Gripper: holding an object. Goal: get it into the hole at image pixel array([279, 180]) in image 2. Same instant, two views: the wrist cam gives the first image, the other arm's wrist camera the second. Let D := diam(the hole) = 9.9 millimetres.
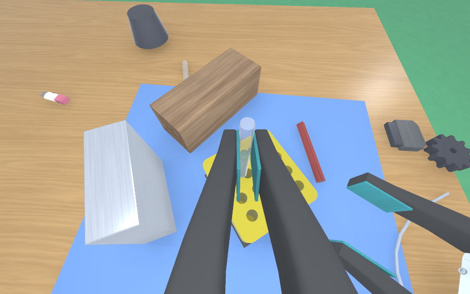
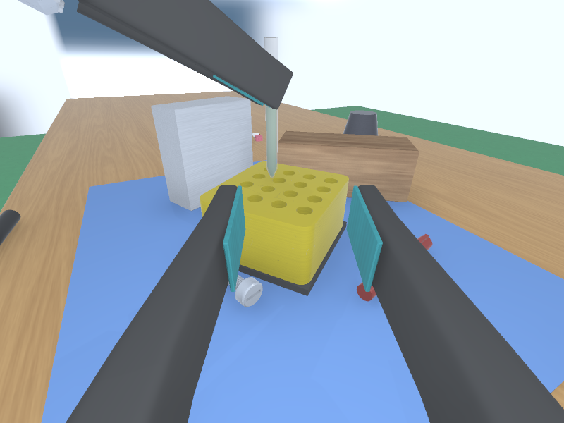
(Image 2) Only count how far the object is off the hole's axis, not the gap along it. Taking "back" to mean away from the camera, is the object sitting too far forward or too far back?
too far back
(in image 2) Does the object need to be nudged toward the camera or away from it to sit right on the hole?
Toward it
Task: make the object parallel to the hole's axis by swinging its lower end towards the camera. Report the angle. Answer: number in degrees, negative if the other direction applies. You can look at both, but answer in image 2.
0
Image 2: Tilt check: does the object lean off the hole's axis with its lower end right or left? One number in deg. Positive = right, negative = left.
0
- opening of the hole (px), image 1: [247, 173]
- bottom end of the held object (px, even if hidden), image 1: [242, 175]
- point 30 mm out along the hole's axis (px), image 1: [249, 161]
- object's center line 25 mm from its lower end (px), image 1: [243, 166]
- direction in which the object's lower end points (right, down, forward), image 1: [0.00, 0.45, 0.90]
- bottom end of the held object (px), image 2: [271, 177]
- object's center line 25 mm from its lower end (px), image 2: [271, 143]
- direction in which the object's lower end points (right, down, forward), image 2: [-0.01, 0.88, 0.48]
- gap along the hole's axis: 1.1 mm
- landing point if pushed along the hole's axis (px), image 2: [272, 178]
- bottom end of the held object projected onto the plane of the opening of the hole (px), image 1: [241, 176]
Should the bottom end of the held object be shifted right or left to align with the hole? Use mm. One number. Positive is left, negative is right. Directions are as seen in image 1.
-4.8
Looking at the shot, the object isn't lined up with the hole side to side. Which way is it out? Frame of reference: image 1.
Left
